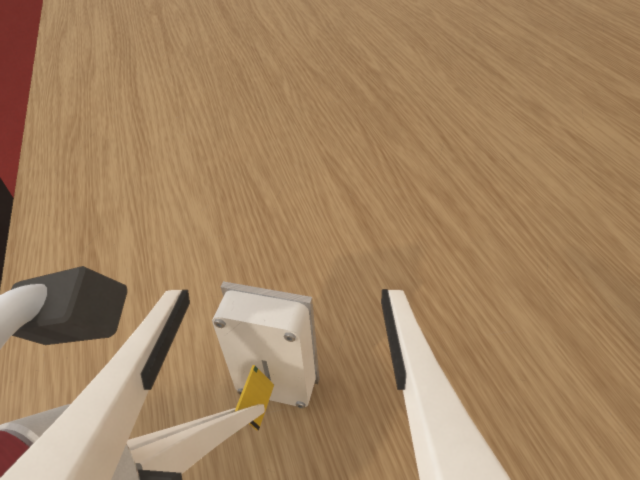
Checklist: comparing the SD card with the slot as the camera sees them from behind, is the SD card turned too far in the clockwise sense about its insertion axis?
No
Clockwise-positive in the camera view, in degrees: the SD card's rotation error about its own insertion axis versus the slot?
-27°
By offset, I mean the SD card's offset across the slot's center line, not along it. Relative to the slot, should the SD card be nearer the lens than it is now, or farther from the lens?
Nearer
